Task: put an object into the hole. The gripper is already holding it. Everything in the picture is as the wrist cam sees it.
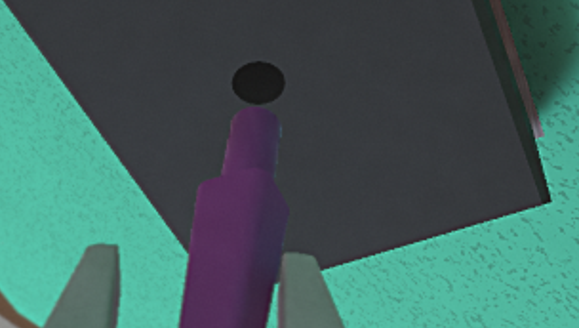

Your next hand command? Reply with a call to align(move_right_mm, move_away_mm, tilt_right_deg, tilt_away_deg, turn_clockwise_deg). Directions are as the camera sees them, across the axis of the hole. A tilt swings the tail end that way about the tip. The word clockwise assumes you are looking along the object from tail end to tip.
align(0.2, 1.9, 6, 1, 0)
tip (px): [256, 125]
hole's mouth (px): [258, 83]
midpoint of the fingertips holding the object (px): [200, 269]
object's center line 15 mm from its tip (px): [238, 234]
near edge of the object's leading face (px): [256, 105]
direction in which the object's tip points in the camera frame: [0.14, -0.74, 0.65]
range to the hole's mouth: 11.2 cm
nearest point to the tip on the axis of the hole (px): [258, 140]
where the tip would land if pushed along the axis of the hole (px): [256, 68]
